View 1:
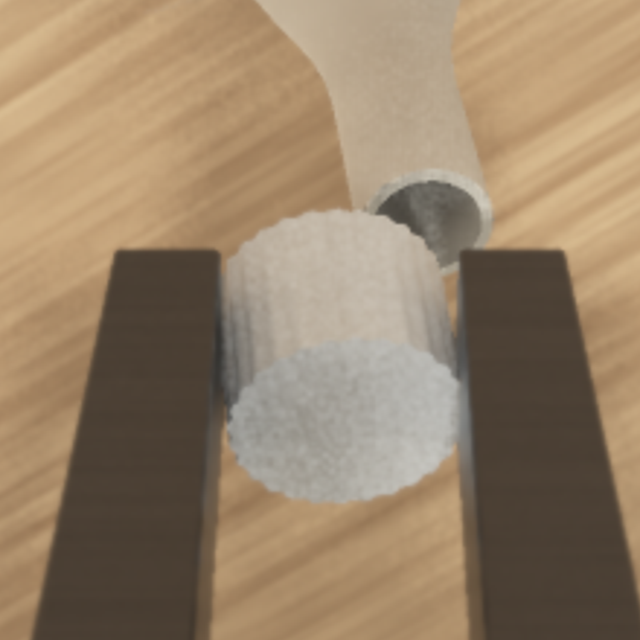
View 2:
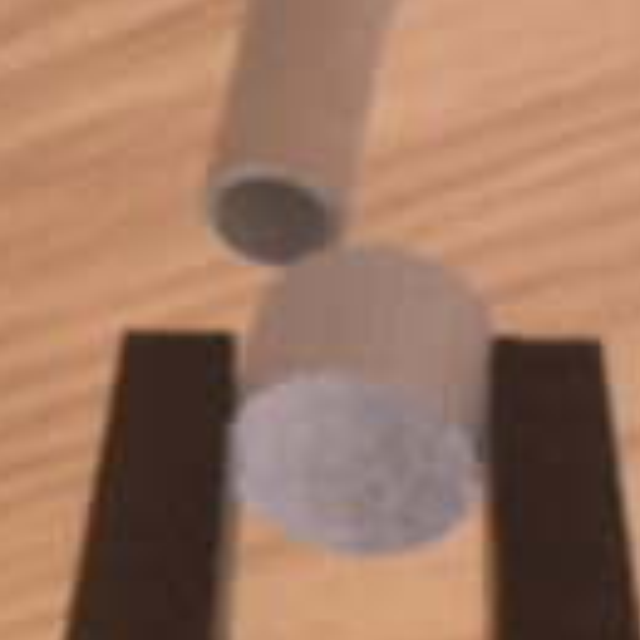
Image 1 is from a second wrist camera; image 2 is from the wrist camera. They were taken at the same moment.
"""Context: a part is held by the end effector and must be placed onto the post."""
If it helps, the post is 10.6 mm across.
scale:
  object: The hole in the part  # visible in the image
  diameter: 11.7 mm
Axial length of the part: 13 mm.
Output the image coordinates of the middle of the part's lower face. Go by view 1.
[328, 293]
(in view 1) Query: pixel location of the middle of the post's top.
[426, 226]
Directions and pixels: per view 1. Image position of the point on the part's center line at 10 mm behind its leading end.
[343, 393]
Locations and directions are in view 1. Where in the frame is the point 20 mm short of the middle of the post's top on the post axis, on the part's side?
[467, 395]
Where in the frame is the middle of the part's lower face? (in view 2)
[375, 338]
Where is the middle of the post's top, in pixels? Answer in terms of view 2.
[271, 222]
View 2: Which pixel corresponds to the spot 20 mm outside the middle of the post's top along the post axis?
[224, 437]
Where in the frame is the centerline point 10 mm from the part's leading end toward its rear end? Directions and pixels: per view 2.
[357, 438]
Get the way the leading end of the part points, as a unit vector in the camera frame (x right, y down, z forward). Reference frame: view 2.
[0.11, -0.71, 0.69]
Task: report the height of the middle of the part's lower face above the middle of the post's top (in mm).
8.9
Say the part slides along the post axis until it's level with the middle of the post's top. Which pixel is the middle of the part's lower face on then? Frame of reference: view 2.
[391, 246]
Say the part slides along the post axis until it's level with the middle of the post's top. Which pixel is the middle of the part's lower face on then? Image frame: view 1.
[316, 221]
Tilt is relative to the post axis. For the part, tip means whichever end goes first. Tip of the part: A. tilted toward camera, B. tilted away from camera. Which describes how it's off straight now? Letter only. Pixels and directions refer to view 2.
B
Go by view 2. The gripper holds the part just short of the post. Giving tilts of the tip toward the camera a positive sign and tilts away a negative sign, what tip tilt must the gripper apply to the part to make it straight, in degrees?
+6°
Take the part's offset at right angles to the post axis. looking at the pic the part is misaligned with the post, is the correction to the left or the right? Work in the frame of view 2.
to the left
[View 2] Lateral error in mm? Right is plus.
8.6 mm
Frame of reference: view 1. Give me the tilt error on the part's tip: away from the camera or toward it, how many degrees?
Toward the camera, 6°
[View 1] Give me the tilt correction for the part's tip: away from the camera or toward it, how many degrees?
Away from the camera, 6°
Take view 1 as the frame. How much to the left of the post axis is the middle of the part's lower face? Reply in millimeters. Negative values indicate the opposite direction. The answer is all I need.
8.2
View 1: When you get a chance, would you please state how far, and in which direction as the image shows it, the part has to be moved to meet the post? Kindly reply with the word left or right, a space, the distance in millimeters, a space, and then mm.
right 8.2 mm
